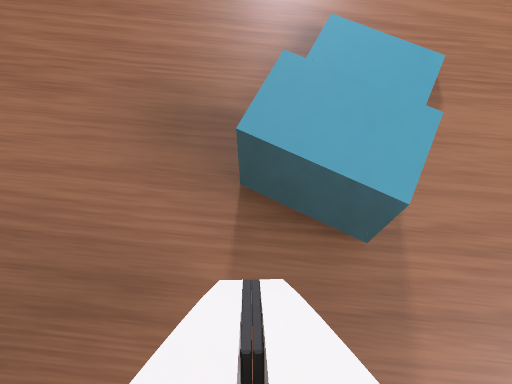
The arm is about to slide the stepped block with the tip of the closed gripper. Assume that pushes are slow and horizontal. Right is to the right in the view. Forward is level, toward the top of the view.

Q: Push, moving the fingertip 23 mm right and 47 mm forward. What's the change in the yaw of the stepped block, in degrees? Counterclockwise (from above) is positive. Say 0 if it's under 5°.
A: 0

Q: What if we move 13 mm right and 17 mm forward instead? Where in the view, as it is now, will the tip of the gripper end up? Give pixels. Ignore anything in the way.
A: [295, 247]

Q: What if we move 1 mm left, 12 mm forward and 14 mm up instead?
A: [249, 254]
